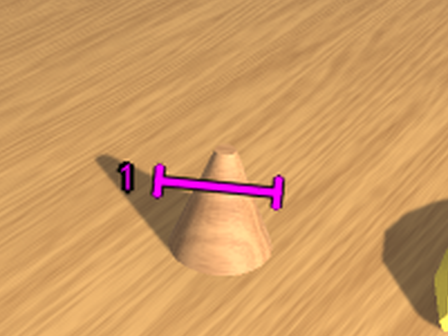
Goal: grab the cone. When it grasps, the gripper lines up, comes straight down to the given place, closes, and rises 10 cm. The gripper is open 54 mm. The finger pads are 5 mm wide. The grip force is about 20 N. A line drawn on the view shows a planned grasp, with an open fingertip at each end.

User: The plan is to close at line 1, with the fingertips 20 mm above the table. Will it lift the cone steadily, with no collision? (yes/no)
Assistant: no
